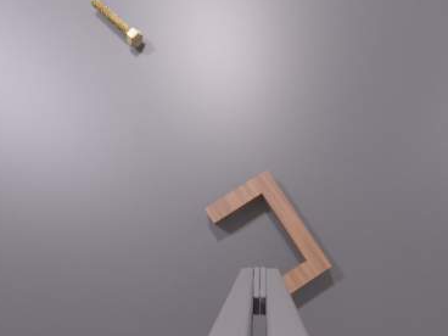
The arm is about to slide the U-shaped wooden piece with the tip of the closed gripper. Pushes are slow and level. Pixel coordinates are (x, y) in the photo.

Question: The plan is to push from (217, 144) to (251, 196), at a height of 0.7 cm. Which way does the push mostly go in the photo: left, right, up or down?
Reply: down

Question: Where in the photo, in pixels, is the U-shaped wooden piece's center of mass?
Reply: (275, 232)

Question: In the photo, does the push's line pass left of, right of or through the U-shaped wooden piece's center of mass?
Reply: Through it

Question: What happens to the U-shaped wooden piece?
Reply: It slides along with almost no turn.
